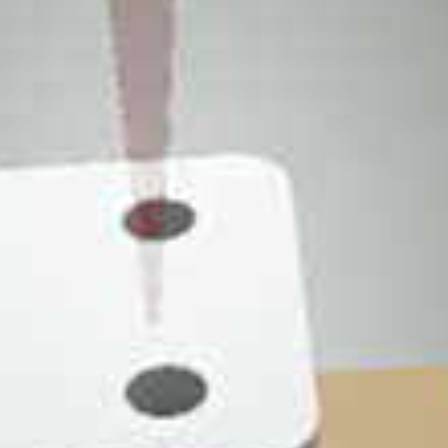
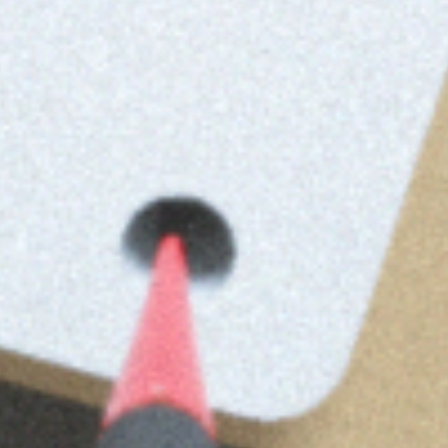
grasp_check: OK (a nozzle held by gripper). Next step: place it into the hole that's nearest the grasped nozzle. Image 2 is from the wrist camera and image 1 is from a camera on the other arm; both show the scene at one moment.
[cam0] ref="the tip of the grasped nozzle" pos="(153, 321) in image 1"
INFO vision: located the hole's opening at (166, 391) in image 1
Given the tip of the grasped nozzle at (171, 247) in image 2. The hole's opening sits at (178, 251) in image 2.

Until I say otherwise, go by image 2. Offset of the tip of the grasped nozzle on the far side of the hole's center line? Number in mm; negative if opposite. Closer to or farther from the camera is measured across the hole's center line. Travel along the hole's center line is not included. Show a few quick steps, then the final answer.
Image 2: tip at (171, 247), hole at (178, 251)
Image 1: tip at (153, 321), hole at (166, 391)
Let g be the gap along the axis, d the offset away from image 2's camera, and s the offset to the right in image 2
s ≈ -0.6 mm
In image 2 it looks -0.2 mm out along the axis: 0.31 g + 0.95 d = -0.2
In image 1 it looks 7.4 mm out along the axis: 0.77 g - 0.63 d + 0.05 s = 7.4
Solving: g = 7.5 mm, d = -2.7 mm
=> -2.7

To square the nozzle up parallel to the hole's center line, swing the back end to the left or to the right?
Left

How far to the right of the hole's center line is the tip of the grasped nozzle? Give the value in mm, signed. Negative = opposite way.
-0.6

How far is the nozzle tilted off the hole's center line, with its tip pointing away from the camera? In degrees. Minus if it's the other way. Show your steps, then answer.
If it were straight, the nozzle would be seen about 18° from end-on
It's seen about 15° from end-on
Its back end leans 18 - 15 = 3° nearer to the camera, so its tip points further from the camera
=> 3
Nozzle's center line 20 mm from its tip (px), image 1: (147, 158)
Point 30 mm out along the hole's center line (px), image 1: (148, 156)
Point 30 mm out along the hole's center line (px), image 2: (152, 381)
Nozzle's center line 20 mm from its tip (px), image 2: (165, 323)
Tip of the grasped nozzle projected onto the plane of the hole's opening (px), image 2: (176, 218)
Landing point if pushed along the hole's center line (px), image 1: (157, 376)

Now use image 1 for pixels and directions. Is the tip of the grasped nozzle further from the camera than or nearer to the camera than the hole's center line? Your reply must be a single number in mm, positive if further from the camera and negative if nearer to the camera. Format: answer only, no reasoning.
2.6

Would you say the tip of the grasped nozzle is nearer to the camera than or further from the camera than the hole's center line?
Further
